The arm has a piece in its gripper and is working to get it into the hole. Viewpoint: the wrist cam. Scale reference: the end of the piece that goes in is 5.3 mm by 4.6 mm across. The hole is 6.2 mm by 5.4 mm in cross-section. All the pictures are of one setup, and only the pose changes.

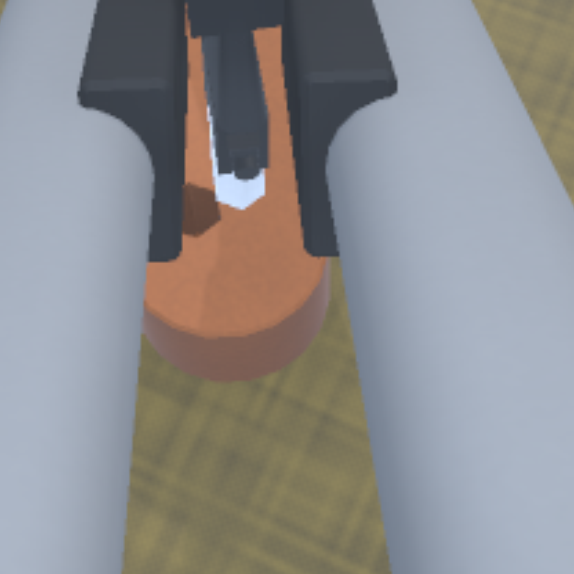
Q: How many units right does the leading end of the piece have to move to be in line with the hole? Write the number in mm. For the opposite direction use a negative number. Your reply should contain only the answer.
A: -4.9
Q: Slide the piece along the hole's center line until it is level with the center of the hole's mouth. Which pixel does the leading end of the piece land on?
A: (241, 214)

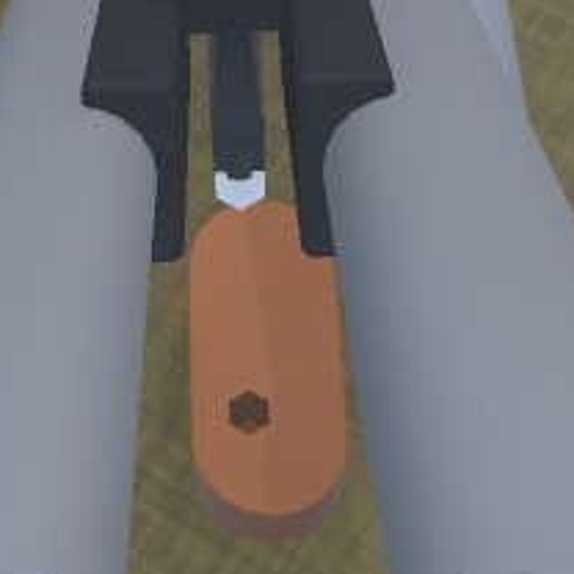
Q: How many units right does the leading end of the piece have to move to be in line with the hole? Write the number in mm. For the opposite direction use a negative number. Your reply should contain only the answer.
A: 0.0
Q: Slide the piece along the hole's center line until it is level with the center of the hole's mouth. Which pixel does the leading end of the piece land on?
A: (249, 412)

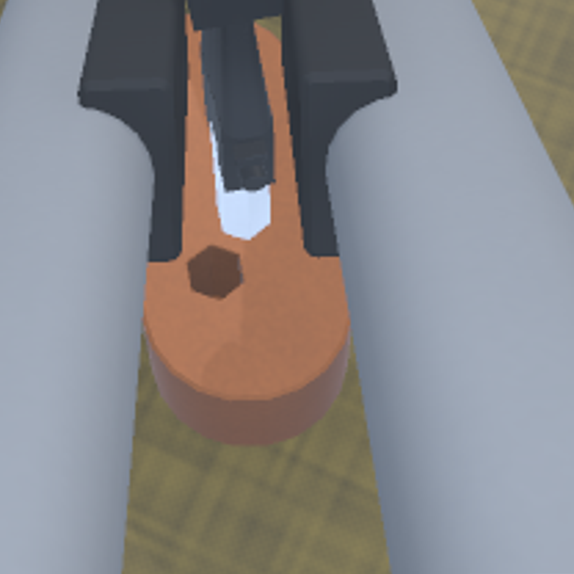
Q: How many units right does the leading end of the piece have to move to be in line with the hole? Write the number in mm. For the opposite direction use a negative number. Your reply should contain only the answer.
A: -3.2
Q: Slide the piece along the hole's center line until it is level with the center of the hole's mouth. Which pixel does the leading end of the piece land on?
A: (246, 264)

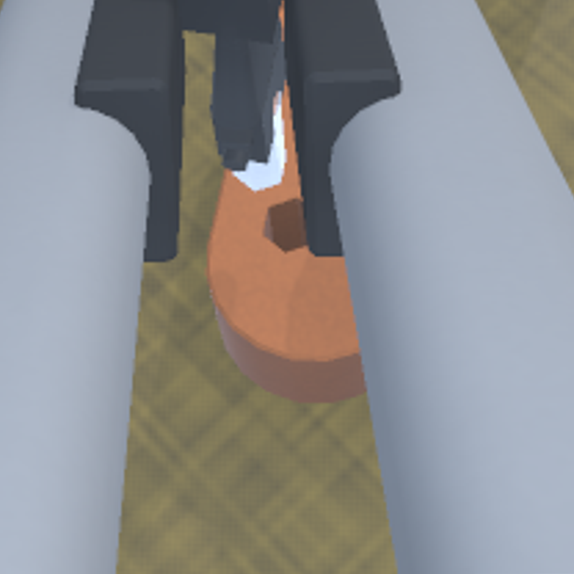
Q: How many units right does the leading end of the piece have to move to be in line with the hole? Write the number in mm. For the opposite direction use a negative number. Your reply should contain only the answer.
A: 2.4
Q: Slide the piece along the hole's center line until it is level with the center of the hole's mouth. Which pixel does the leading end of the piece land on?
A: (266, 209)

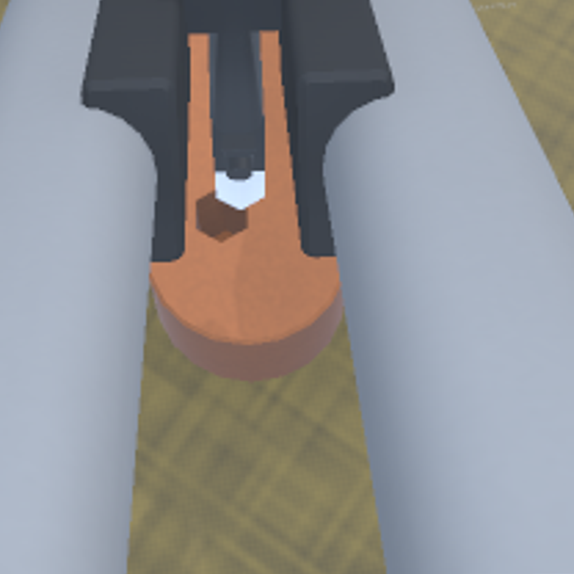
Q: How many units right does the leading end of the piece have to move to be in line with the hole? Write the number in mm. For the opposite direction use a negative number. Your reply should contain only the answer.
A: -2.2
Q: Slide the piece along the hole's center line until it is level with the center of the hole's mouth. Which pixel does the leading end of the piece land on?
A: (244, 231)

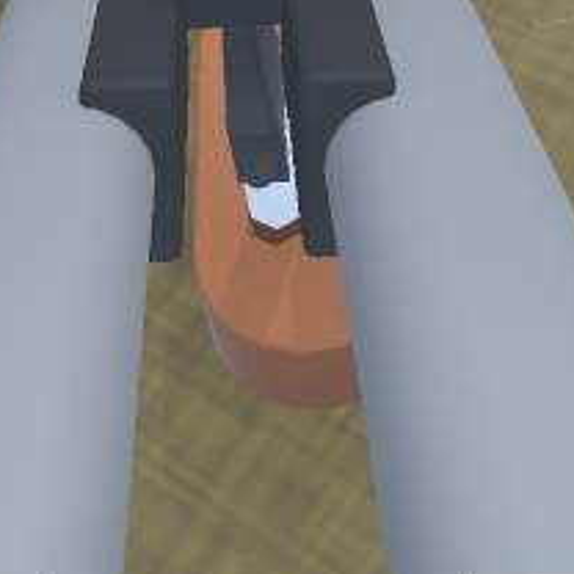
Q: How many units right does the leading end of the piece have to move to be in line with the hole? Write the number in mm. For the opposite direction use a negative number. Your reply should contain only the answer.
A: -0.3
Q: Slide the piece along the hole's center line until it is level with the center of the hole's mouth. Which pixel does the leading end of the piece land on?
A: (277, 217)

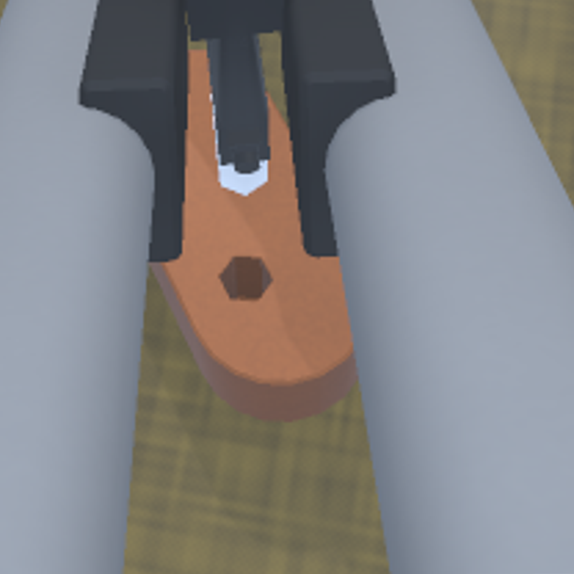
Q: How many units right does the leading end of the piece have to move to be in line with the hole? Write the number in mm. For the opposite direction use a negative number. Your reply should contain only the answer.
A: -0.5
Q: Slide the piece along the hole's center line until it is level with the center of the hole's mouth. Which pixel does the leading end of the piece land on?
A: (251, 288)

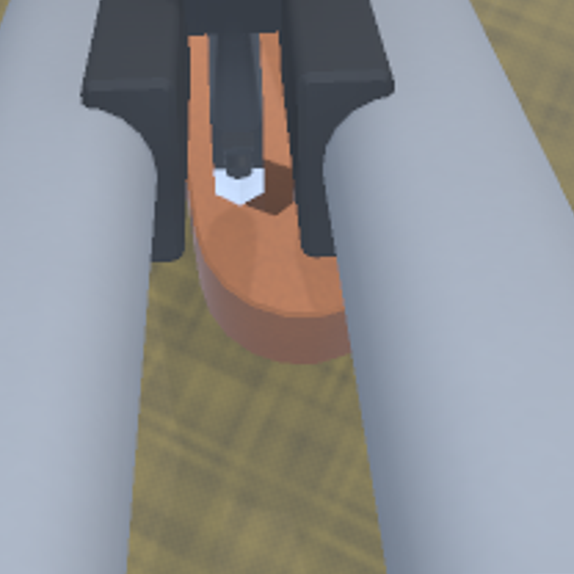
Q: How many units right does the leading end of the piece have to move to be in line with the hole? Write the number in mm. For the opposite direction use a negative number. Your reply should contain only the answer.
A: 3.0
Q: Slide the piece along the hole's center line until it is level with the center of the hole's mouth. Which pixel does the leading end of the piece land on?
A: (239, 197)
